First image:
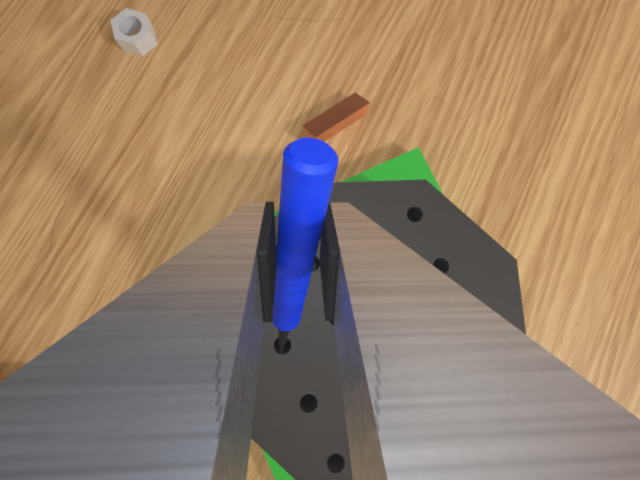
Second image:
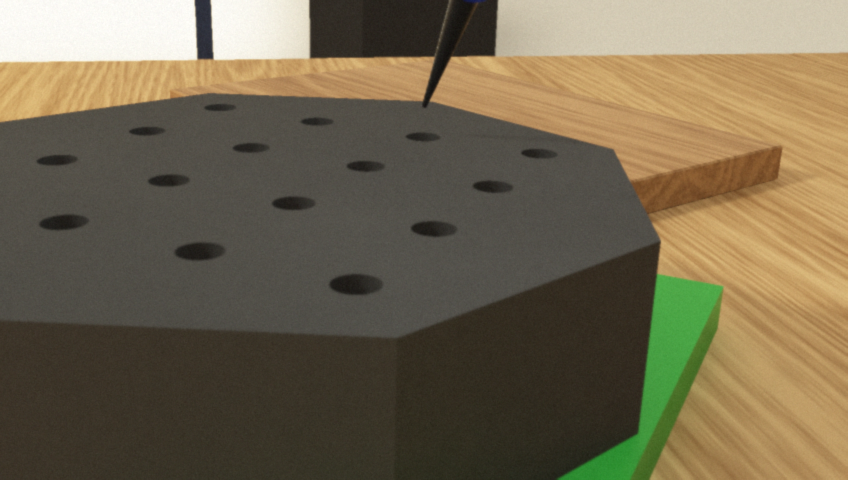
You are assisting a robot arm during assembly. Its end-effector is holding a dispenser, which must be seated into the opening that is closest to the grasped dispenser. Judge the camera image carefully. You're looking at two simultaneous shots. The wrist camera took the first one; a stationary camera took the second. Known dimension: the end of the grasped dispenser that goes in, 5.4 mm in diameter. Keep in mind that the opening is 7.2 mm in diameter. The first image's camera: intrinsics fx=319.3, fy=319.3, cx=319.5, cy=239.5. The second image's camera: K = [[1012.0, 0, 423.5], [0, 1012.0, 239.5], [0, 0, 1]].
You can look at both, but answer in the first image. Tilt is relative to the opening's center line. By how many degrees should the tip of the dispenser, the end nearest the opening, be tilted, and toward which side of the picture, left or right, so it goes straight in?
5° to the right
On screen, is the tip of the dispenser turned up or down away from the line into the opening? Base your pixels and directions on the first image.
down
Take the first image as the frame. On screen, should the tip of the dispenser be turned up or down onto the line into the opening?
up
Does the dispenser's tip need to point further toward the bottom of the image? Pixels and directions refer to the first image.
No
